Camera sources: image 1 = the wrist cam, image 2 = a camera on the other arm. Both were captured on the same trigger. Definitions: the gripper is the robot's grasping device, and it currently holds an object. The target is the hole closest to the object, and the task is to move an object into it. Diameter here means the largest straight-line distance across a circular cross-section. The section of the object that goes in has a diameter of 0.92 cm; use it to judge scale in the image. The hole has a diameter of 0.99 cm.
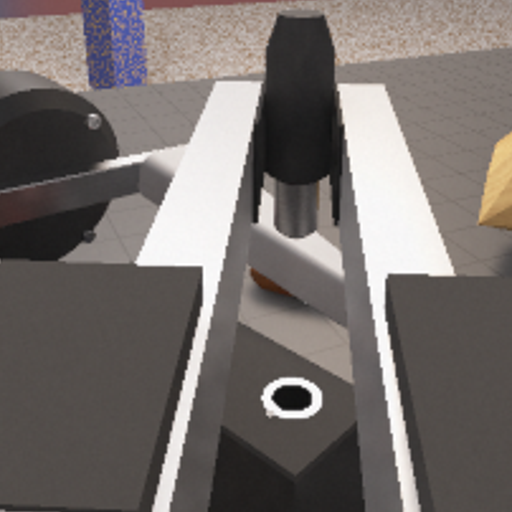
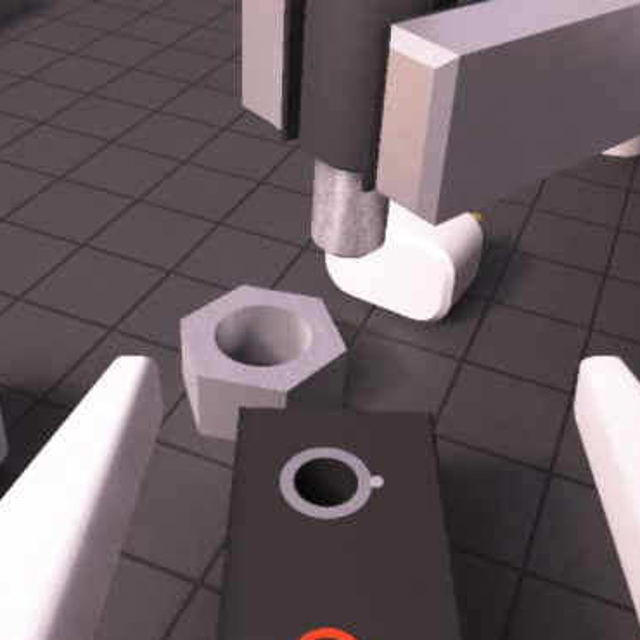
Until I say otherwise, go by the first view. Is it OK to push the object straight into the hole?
Yes. It's lined up and straight, so guide it straight in.
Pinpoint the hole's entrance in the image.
(292, 397)
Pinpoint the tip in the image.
(295, 231)
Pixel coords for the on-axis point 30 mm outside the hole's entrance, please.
(295, 287)
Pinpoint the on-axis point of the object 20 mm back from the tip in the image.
(298, 142)
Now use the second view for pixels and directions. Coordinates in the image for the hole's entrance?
(326, 481)
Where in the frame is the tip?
(347, 244)
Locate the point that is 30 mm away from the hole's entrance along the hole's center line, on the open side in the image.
(338, 328)
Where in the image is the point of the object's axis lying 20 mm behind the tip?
(361, 93)
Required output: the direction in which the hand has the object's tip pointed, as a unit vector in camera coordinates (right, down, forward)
[-0.09, 0.81, 0.58]
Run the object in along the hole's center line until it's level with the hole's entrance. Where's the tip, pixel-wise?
(327, 483)
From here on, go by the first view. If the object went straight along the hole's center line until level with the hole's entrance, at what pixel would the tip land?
(291, 397)
